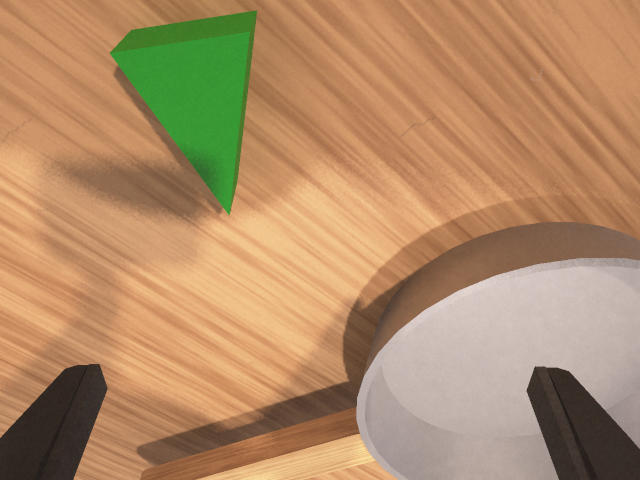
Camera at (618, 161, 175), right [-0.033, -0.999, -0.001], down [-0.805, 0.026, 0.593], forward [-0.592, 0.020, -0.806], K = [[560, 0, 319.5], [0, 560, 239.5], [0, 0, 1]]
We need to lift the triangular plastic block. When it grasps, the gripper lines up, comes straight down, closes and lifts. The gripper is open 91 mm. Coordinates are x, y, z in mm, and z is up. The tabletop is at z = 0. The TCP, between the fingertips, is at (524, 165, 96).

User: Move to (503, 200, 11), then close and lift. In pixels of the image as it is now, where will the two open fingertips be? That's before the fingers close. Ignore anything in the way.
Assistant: (97, 229) and (350, 230)

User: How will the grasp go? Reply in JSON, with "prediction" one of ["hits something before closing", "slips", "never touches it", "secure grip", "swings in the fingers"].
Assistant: {"prediction": "never touches it"}
